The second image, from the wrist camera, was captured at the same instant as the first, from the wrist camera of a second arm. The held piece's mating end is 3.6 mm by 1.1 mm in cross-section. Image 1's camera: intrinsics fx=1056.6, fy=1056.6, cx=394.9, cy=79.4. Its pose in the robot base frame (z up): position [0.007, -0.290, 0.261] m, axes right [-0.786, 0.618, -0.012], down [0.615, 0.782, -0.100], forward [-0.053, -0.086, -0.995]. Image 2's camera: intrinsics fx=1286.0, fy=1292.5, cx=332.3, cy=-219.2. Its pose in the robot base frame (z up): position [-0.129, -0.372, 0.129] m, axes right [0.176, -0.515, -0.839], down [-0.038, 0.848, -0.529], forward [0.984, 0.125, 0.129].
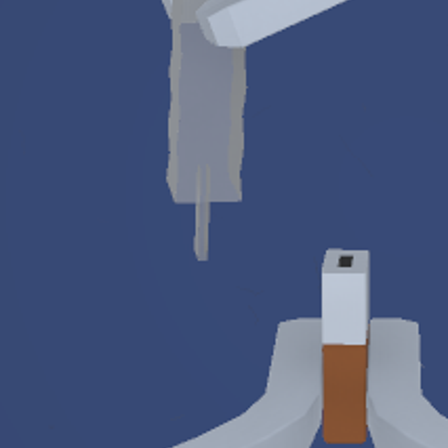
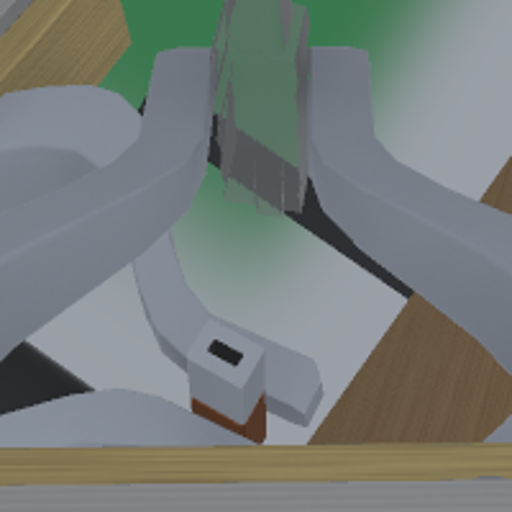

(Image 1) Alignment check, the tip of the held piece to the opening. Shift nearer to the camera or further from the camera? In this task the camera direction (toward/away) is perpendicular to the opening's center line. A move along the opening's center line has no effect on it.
Further
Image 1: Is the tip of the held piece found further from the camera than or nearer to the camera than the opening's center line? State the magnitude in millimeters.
1.5 mm nearer
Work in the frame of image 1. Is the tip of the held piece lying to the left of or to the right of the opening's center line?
Left
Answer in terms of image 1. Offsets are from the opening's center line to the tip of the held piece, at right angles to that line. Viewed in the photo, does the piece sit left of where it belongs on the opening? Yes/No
Yes
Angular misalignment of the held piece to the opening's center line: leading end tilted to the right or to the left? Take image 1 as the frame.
Left
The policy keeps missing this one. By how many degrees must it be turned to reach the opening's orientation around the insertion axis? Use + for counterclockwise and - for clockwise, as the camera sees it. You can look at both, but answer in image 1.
-19°
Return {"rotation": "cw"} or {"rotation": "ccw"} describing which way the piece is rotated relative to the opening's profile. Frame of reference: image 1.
{"rotation": "ccw"}
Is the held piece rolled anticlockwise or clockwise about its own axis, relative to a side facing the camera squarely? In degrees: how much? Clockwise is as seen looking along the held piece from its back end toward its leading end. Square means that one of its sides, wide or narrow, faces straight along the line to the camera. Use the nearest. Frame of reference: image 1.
Hard to tell from this view: somewhere between 12 degrees clockwise and 22 degrees anticlockwise. I'd look again from closer, or from another side.
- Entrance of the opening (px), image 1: (345, 261)
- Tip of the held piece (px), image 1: (200, 255)
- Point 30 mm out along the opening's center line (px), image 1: (343, 31)
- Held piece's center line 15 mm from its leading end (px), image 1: (204, 139)
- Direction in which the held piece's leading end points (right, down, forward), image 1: [-0.07, 0.98, 0.20]
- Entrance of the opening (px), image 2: (225, 352)
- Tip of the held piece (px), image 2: (270, 212)
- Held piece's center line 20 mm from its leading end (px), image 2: (265, 128)
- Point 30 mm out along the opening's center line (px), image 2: (217, 214)
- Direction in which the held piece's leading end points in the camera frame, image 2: [0.00, 0.73, 0.69]
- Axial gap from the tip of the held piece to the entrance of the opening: 2.1 mm
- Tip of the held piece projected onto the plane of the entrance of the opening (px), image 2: (270, 221)
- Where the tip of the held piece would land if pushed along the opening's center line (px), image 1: (201, 271)
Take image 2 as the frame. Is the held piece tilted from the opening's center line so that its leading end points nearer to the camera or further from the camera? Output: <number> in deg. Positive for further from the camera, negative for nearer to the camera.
4
